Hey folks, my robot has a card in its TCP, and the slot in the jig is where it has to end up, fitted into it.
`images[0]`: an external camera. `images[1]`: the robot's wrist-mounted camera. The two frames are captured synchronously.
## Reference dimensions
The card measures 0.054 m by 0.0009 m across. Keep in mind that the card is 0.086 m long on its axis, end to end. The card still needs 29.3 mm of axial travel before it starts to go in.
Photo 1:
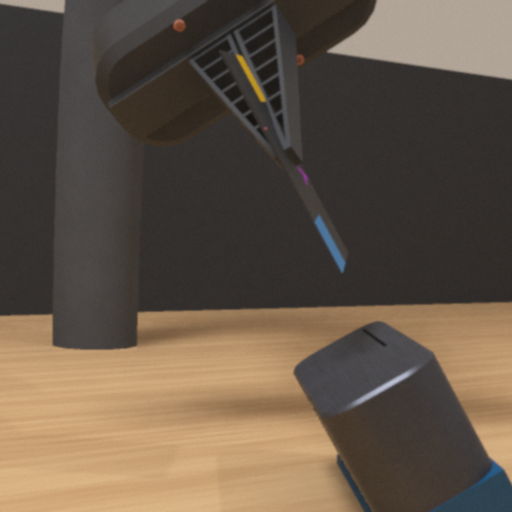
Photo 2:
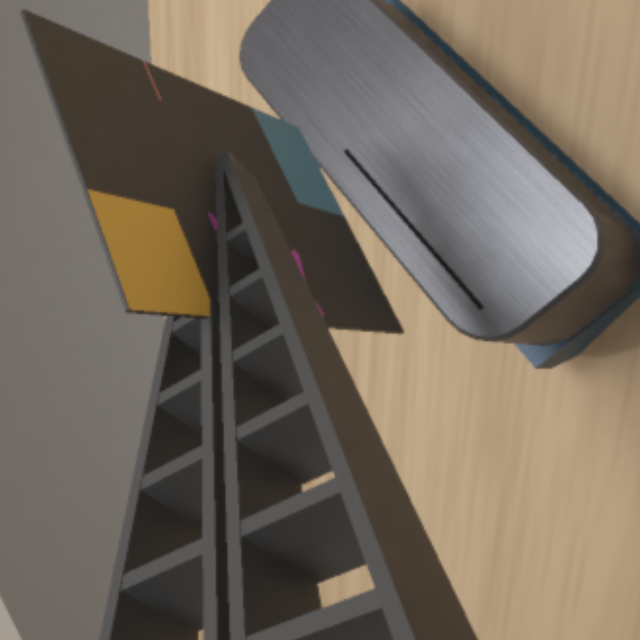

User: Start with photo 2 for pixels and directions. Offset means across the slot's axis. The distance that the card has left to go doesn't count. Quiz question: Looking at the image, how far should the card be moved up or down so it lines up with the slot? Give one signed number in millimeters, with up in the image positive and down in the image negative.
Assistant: +4.3 mm
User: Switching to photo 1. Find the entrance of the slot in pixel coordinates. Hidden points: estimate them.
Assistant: (373, 337)
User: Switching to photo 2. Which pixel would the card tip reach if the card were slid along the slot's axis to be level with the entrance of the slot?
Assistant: (402, 239)
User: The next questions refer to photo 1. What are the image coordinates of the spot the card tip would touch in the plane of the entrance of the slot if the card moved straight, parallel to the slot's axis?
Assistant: (381, 331)
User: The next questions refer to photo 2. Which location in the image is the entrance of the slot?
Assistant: (408, 223)
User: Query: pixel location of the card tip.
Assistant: (347, 224)
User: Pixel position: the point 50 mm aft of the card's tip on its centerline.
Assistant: (214, 186)
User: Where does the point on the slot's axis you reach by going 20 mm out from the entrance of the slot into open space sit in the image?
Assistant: (372, 212)
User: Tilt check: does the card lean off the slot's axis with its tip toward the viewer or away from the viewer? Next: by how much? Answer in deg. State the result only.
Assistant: 0°
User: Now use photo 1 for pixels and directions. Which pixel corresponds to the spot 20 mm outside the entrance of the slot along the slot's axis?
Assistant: (348, 290)
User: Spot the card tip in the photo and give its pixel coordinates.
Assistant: (344, 263)
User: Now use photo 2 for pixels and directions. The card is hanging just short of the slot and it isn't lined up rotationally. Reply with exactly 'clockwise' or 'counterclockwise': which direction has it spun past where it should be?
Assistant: clockwise
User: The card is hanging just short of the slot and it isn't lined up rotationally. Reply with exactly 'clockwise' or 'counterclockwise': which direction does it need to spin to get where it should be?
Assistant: counterclockwise
